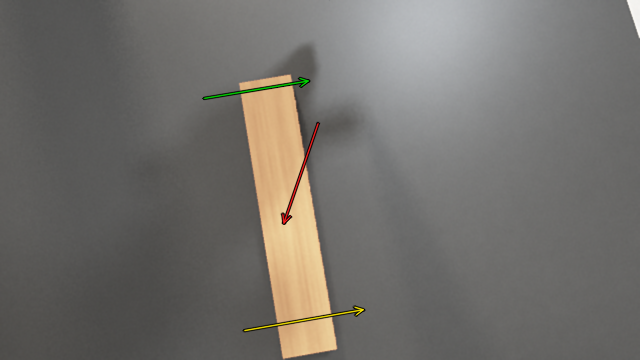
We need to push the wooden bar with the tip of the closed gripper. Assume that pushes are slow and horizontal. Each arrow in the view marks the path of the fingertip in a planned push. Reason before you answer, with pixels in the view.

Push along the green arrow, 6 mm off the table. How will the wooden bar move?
Center of mass: [287, 212]
Path: [203, 98] to [308, 81]
Looking along the push, its line passes 77 mm left of the center of mass.
Pushing on the left turns it clockwise.
Answer: It slides, and turns clockwise by about 25° (seen from above).
